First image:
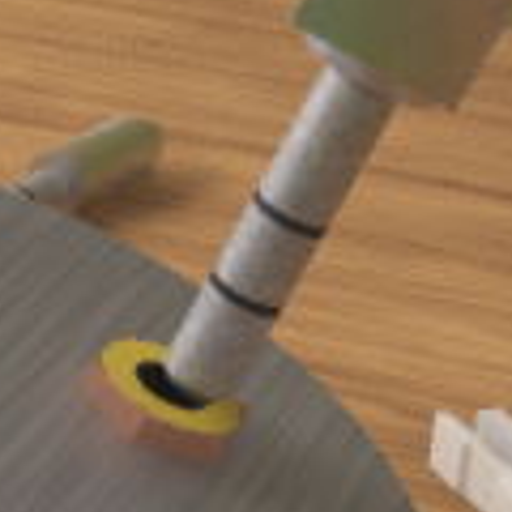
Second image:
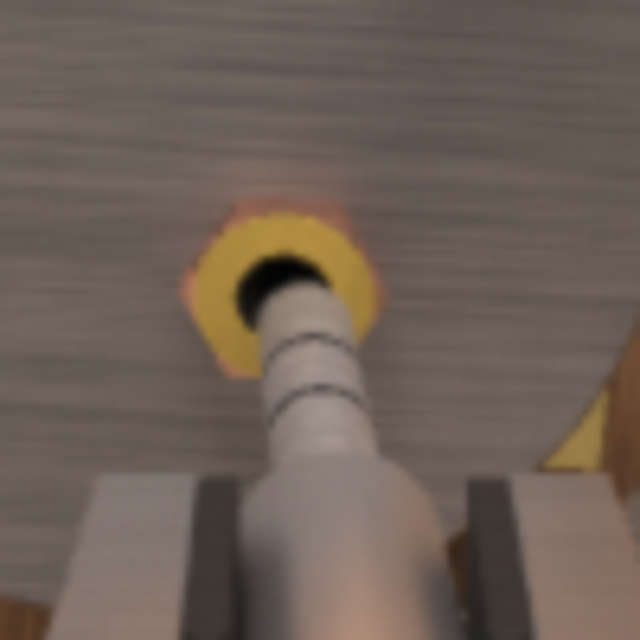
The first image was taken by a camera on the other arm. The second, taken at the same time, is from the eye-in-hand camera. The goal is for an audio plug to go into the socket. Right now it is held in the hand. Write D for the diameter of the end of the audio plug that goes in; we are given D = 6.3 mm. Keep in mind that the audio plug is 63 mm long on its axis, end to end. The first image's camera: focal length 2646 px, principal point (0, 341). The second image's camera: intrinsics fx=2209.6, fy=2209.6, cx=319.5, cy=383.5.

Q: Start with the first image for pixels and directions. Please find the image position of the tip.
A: (193, 386)
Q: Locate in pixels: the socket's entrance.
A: (171, 385)
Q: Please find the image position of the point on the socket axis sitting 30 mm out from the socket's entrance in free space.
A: (343, 72)
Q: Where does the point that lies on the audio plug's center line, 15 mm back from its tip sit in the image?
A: (279, 231)
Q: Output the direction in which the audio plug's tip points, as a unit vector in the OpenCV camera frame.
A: [-0.42, 0.82, 0.40]
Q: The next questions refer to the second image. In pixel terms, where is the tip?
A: (303, 322)
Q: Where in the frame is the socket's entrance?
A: (283, 298)
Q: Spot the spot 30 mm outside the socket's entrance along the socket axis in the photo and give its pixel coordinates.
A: (275, 515)
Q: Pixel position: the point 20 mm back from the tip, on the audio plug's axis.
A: (324, 459)
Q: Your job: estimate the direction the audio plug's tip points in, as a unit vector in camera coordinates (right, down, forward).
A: [-0.07, -0.43, 0.90]
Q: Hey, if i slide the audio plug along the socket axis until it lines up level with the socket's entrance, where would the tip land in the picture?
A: (303, 320)
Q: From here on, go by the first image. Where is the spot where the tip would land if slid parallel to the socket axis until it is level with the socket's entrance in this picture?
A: (192, 389)
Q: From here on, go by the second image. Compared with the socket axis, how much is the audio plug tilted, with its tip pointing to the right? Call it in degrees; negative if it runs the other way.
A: -4
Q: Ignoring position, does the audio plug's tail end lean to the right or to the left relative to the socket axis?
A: Right
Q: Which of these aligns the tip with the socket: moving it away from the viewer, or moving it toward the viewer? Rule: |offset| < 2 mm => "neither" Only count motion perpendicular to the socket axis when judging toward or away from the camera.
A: neither
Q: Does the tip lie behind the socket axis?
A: Yes
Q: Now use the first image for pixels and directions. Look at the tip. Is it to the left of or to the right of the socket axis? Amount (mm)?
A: 2 mm right
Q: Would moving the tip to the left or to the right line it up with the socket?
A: Left
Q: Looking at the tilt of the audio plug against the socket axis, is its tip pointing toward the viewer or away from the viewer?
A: Toward
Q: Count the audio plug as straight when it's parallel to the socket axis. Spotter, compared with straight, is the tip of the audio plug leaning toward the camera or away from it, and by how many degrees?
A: Toward the camera, 4°
